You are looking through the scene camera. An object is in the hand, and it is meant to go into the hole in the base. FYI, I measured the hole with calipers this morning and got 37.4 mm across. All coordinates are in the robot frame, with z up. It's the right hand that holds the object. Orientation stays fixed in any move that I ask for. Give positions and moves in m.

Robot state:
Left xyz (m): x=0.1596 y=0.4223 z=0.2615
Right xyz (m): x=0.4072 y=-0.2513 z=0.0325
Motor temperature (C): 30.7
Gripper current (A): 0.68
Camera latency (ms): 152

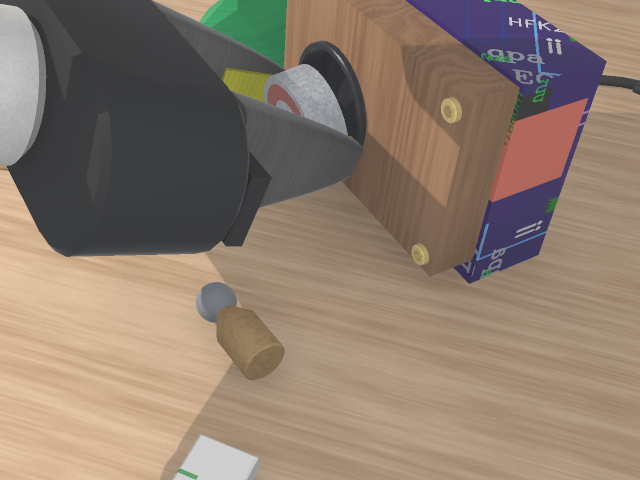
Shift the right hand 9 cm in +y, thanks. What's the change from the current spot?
x=0.0000 y=0.0900 z=0.0000
